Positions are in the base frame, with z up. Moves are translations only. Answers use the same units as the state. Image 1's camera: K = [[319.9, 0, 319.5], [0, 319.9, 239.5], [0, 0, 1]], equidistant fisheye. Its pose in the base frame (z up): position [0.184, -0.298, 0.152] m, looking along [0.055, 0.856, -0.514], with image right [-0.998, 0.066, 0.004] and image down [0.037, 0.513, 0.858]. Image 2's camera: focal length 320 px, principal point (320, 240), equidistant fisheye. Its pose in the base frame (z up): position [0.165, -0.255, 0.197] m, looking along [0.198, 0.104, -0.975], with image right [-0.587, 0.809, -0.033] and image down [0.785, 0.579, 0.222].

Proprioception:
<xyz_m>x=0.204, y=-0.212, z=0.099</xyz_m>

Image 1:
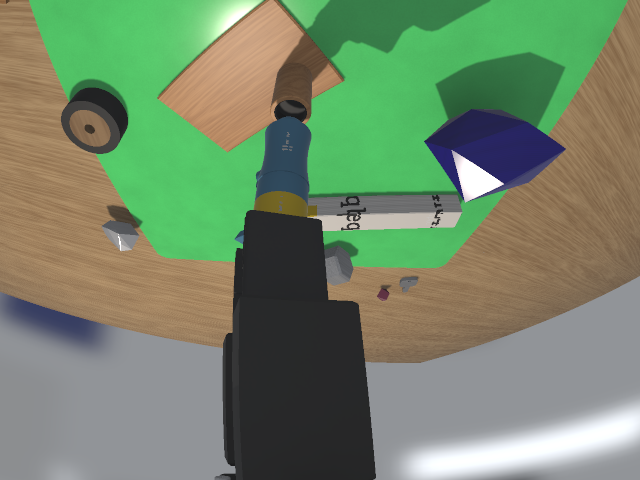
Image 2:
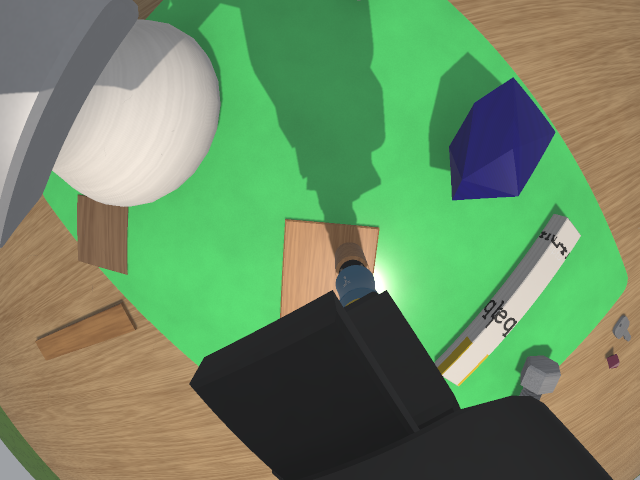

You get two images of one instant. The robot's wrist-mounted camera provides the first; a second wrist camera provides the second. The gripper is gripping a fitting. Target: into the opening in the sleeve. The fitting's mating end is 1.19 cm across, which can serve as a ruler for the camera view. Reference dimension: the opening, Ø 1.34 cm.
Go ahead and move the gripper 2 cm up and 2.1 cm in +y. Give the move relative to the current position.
x=0.000, y=0.021, z=0.020
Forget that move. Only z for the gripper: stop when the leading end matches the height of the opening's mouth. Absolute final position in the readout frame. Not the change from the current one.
x=0.204, y=-0.212, z=0.089
